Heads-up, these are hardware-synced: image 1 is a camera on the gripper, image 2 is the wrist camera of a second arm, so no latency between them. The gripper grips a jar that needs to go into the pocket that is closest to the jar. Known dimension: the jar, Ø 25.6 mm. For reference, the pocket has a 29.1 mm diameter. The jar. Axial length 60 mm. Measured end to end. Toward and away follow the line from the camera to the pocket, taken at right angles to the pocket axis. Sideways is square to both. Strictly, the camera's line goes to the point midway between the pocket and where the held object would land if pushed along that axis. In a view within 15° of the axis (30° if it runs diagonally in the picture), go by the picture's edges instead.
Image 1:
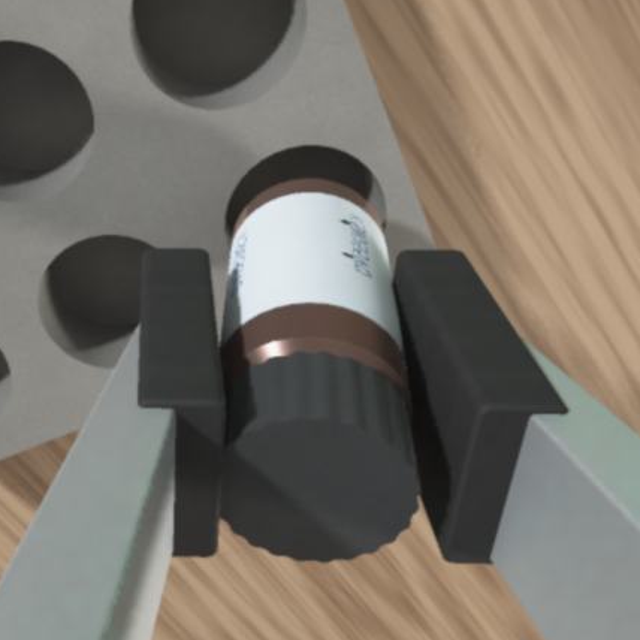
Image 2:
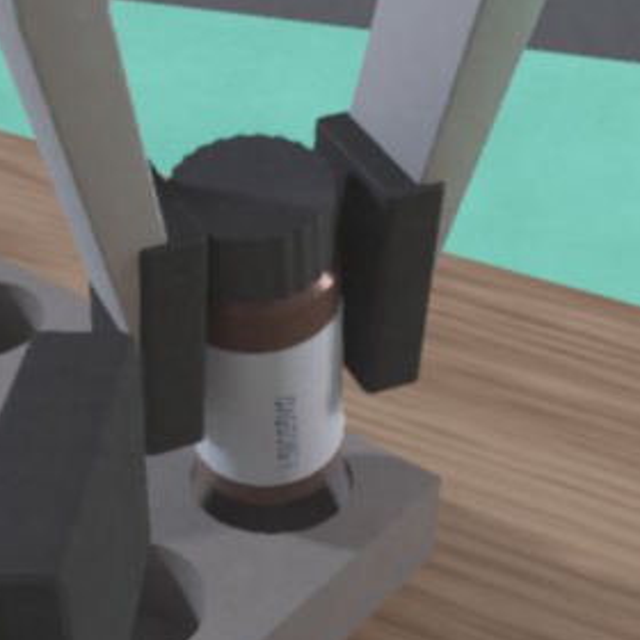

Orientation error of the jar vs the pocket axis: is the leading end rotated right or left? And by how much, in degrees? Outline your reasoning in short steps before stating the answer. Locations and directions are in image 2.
Leading end at [270, 453]
50 mm back along its center line: [253, 235]
If it were straight, that would be at [273, 201]
The difference has a component of 19.4 px left
At about 6.65 px/mm, that's 19.4 / 6.65 = 2.9 mm
Its rear end leans asin(2.9 / 50) = 3° that way, so its leading end points right
=> 3° right
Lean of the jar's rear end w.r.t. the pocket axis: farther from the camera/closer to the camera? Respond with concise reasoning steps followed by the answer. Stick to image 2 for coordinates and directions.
If it were straight, the jar would be seen about 50° from end-on
It's seen about 40° from end-on
Its rear end leans 50 - 40 = 10° closer to the camera, so its leading end points farther from the camera
=> closer
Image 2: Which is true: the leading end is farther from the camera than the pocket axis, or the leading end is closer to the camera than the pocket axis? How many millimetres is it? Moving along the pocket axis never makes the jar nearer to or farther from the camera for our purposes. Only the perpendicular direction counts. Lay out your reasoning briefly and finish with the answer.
Image 2: leading end at [270, 453], pocket at [271, 478]
Image 1: leading end at [306, 239], pocket at [304, 222]
Let g be the gap along the axis, d the offset away from image 2's camera, and s the offset to the right in image 2
s ≈ -0.3 mm
In image 2 it looks 4.3 mm out along the axis: 0.76 g + 0.65 d = 4.3
In image 1 it looks 2.9 mm out along the axis: 0.4 g - 0.58 d + 0.7 s = 2.9
Solving: g = 6.4 mm, d = -0.9 mm
=> 0.9 mm closer
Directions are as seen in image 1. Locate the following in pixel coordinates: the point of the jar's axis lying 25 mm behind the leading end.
[308, 323]
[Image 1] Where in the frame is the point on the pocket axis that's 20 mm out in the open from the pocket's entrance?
[323, 269]
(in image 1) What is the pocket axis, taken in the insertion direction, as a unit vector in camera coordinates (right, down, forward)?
[0.05, -0.44, 0.90]
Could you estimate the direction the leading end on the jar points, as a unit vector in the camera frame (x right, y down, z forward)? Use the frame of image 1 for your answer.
[0.17, -0.55, 0.82]
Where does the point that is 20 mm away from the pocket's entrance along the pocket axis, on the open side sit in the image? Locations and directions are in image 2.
[272, 388]
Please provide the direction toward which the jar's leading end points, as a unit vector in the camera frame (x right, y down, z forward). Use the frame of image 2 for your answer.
[0.05, 0.68, 0.73]
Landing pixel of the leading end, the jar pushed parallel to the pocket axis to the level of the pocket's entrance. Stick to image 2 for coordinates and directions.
[269, 481]
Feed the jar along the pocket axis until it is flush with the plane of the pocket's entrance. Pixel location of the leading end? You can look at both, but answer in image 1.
[301, 225]
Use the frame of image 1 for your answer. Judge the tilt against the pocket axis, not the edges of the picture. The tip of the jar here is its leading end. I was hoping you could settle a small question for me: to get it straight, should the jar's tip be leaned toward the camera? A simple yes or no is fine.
No
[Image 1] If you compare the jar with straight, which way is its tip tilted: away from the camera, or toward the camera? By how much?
Toward the camera, 4 degrees
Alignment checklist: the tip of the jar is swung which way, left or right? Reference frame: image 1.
right
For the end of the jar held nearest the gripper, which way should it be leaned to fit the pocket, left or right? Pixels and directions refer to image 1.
right
